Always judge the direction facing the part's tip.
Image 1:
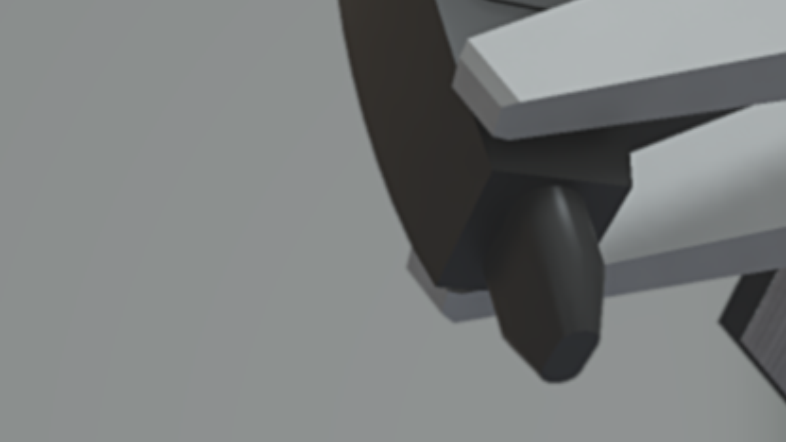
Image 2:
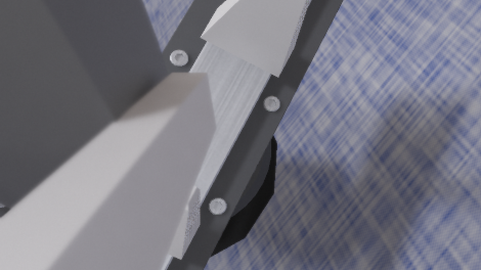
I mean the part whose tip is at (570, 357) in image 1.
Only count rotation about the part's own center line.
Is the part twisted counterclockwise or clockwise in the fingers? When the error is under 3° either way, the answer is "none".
clockwise
